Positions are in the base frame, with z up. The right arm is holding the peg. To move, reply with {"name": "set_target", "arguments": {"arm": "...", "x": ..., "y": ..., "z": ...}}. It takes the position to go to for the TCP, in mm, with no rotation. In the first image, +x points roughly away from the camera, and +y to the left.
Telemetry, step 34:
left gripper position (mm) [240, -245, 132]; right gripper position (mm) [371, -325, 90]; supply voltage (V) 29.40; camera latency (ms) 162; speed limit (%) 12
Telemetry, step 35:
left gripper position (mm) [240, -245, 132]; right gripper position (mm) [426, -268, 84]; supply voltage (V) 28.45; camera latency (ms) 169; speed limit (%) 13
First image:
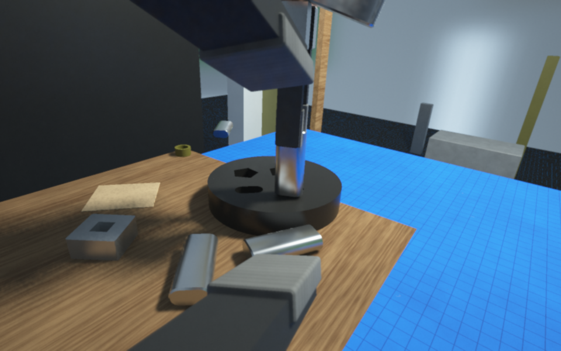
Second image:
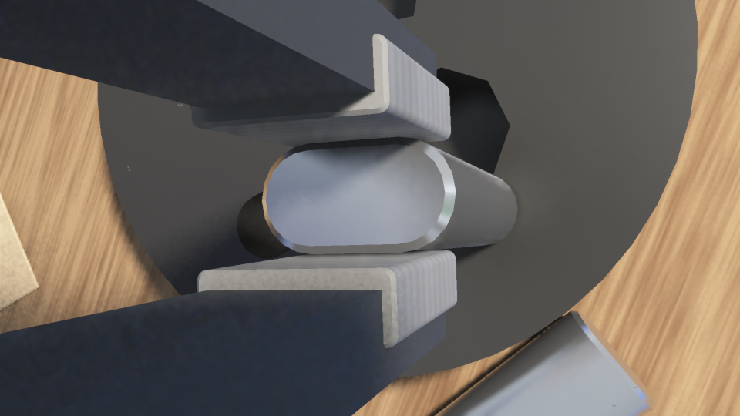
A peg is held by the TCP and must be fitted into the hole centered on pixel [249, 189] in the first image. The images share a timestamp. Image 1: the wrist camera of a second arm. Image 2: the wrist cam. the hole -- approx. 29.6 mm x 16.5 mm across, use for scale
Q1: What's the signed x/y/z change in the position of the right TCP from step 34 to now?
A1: [55, 57, -6]

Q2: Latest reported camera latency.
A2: 169 ms
